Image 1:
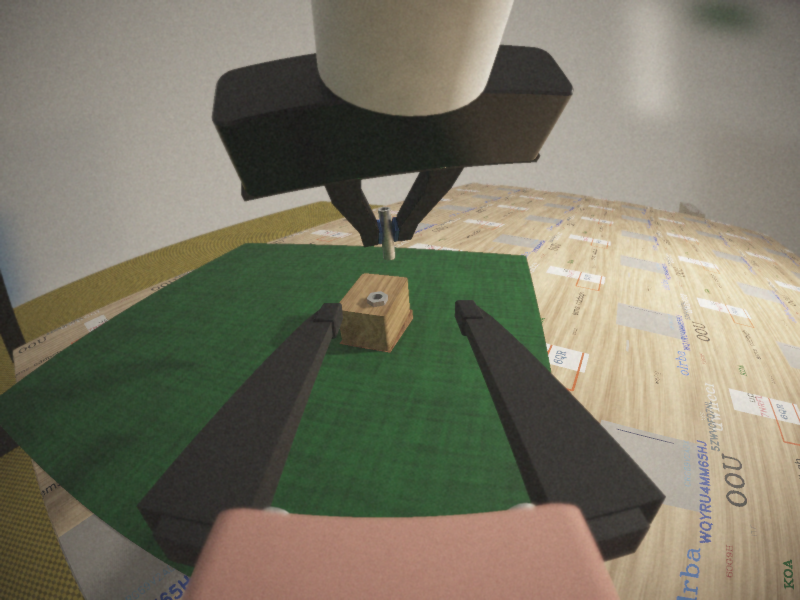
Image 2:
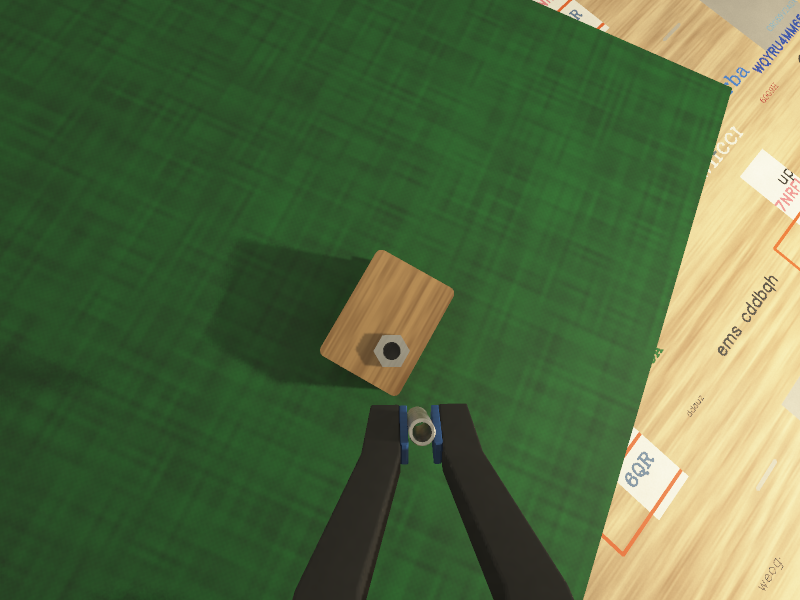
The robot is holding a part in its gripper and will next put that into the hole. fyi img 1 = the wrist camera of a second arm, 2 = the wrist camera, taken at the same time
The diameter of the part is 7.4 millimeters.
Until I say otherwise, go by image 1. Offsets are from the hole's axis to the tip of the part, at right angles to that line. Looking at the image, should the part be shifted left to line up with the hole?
Yes
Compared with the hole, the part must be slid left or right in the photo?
Left
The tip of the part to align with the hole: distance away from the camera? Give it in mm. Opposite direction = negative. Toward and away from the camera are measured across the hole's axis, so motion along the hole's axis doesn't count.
+21.7
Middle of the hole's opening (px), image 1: [377, 296]
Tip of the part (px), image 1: [389, 257]
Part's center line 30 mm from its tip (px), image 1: [384, 211]
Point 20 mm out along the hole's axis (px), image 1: [374, 272]
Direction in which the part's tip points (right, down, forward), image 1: [0.08, 0.83, 0.55]
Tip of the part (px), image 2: [417, 417]
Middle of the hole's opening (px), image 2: [391, 351]
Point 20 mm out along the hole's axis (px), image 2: [391, 350]
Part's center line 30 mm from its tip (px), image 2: [421, 431]
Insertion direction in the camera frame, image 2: [-0.01, 0.11, 0.99]
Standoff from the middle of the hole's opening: 41.0 mm
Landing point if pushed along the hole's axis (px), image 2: [412, 405]
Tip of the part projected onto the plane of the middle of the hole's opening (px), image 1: [394, 312]
